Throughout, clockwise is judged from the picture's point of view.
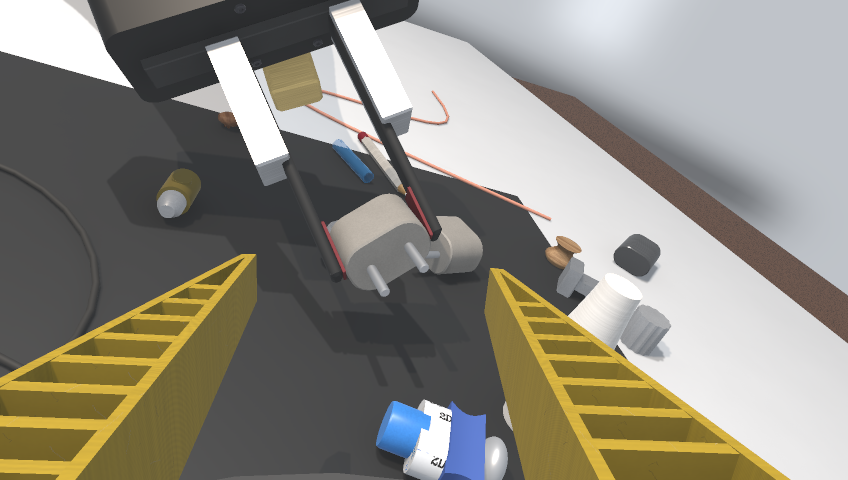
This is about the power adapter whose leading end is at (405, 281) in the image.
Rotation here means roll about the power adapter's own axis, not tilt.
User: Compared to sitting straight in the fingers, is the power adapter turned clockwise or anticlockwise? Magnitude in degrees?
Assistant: Anticlockwise, 11°
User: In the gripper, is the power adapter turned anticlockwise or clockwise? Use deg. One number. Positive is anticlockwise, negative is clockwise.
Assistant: +11
